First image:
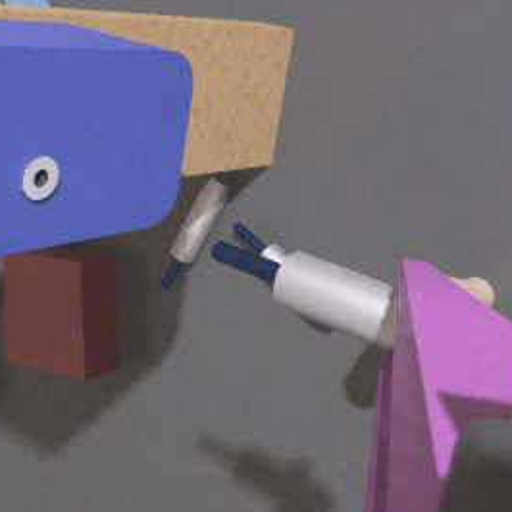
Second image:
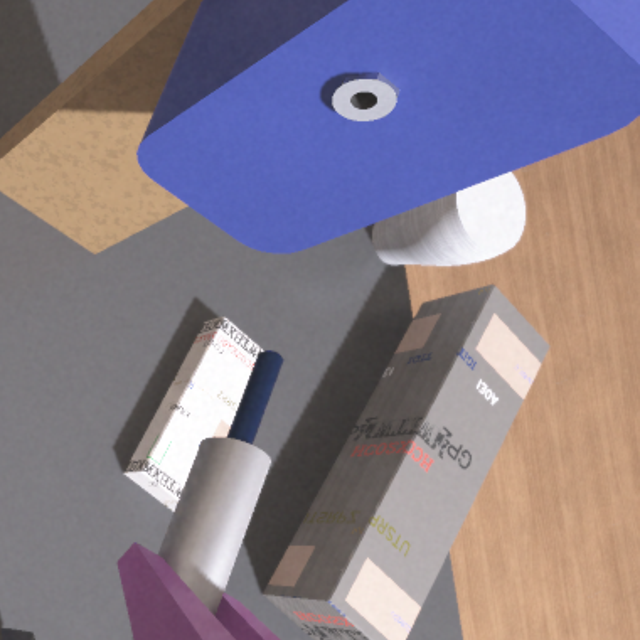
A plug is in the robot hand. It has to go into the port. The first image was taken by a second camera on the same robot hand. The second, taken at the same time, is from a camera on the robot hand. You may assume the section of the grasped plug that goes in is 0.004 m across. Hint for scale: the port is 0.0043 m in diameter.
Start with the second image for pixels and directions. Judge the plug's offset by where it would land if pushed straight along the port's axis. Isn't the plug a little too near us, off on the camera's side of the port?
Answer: Yes
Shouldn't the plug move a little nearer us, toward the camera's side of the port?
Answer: No
